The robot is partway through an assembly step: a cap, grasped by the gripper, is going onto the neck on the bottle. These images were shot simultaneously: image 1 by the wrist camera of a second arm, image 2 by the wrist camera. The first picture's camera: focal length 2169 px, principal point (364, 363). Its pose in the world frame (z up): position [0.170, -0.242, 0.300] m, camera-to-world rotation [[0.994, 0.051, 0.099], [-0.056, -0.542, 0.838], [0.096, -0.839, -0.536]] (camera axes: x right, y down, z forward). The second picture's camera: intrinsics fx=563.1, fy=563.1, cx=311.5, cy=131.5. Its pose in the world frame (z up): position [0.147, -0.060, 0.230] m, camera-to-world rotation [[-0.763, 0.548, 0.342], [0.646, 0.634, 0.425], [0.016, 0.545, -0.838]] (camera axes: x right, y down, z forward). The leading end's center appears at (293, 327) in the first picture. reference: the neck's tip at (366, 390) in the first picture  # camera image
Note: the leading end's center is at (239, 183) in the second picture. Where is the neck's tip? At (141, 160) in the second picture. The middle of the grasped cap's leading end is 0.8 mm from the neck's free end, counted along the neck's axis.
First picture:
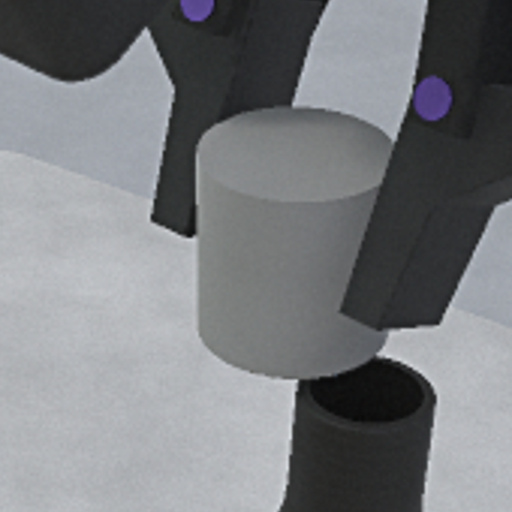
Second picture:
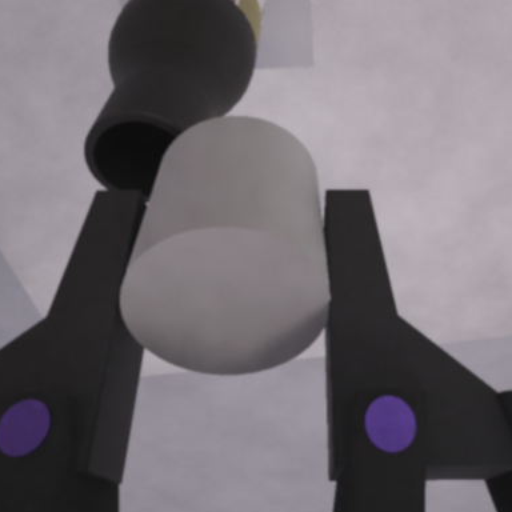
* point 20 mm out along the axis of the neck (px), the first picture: (384, 235)
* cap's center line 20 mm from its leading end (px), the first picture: (297, 175)
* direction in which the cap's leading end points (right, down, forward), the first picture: [-0.04, 0.83, 0.55]
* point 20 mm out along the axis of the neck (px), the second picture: (97, 267)
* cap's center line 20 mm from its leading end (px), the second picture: (228, 288)
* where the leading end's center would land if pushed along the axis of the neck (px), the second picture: (239, 179)
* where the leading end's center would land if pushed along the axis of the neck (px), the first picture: (292, 333)
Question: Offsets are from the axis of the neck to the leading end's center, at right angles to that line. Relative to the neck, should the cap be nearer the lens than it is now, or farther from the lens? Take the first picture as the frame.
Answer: Nearer
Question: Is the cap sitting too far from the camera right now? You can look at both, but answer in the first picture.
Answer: Yes
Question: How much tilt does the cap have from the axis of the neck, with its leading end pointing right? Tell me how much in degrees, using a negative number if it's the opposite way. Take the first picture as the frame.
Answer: +3.3
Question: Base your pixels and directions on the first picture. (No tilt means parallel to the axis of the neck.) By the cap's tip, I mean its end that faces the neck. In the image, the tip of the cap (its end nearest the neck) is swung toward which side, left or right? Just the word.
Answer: right
